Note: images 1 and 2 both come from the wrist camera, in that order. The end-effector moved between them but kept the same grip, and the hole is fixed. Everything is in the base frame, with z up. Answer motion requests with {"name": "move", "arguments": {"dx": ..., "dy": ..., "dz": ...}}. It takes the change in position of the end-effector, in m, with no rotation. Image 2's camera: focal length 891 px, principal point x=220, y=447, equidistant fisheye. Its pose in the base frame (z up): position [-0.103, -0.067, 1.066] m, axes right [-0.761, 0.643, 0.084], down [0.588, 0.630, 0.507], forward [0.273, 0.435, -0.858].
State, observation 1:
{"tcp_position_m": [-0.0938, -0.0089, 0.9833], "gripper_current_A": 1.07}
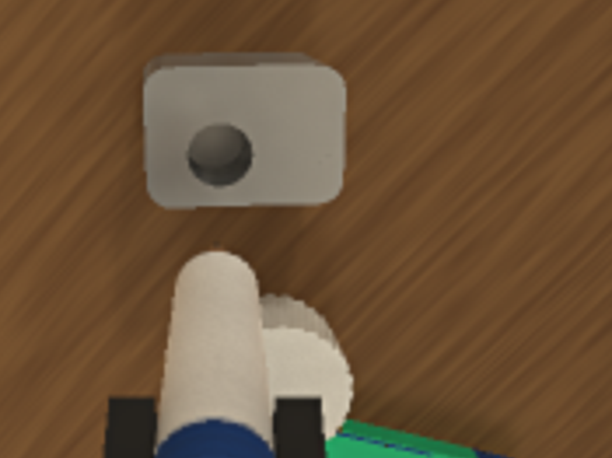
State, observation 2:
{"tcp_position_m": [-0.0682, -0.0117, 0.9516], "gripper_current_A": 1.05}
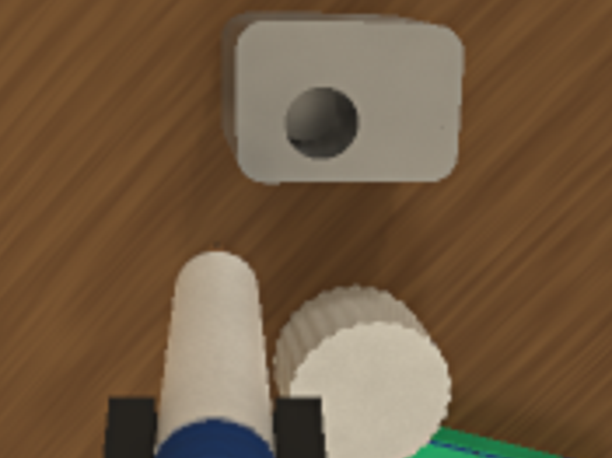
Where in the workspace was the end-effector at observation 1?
[-0.0938, -0.0089, 0.9833]
